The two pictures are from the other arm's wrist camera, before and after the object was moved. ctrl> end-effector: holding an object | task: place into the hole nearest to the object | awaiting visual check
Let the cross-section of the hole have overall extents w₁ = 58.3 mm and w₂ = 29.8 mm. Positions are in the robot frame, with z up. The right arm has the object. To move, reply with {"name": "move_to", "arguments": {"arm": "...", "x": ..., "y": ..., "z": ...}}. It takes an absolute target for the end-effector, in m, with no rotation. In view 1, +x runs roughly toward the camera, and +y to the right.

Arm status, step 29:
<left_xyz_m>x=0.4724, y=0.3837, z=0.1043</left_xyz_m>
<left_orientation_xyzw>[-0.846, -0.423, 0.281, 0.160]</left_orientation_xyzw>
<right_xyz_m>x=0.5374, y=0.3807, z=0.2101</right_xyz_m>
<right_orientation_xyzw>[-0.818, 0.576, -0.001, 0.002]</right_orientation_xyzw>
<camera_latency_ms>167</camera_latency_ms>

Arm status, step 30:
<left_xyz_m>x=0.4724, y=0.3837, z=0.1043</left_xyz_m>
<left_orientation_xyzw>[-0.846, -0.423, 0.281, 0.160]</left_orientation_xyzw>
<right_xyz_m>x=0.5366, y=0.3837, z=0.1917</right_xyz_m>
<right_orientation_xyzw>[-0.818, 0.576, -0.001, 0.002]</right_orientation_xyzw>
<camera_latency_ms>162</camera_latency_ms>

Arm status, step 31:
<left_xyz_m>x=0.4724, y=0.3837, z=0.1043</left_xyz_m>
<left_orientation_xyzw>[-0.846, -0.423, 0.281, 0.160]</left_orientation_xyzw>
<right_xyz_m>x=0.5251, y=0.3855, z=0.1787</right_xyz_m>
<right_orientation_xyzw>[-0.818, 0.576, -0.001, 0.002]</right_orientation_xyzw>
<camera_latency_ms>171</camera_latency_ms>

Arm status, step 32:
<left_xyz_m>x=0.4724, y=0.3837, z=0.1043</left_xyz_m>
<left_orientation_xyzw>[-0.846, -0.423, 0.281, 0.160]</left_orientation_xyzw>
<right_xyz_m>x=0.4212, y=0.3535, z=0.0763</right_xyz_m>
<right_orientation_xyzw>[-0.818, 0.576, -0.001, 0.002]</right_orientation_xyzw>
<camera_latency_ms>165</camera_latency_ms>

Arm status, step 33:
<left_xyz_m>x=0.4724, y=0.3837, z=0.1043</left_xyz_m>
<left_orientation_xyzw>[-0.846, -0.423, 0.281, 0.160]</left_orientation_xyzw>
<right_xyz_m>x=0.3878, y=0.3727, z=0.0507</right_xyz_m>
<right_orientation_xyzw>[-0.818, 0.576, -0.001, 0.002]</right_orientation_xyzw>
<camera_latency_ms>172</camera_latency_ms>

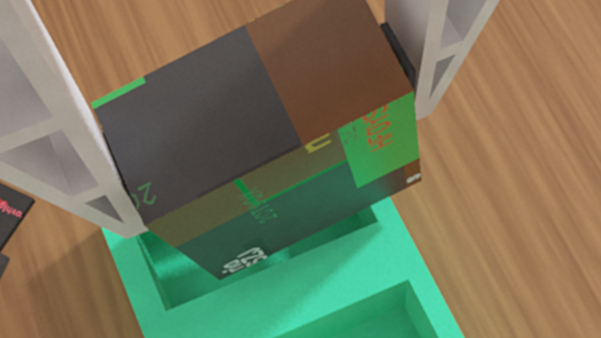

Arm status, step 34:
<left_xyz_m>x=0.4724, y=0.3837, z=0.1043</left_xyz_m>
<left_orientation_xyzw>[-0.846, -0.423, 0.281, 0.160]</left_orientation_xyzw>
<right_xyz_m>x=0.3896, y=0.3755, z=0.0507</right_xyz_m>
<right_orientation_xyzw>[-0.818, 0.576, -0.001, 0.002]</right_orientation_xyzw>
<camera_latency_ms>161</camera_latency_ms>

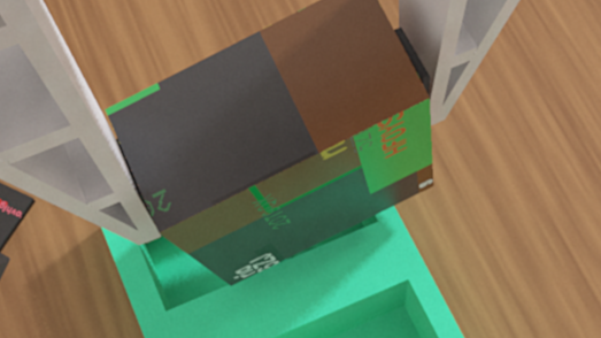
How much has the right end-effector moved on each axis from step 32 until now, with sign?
x=-0.0316, y=0.0220, z=-0.0256
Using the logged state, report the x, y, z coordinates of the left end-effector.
x=0.4724, y=0.3837, z=0.1043
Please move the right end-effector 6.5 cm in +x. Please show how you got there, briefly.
Now at x=0.3896, y=0.3755, z=0.0507
Move by x=0.0650, y=0.0000, z=0.0000
x: 0.3896 + 0.0650 = 0.4546
y: 0.3755 + 0.0000 = 0.3755
z: 0.0507 + 0.0000 = 0.0507
Answer: {"name": "move_to", "arguments": {"arm": "right", "x": 0.4546, "y": 0.3755, "z": 0.0507}}
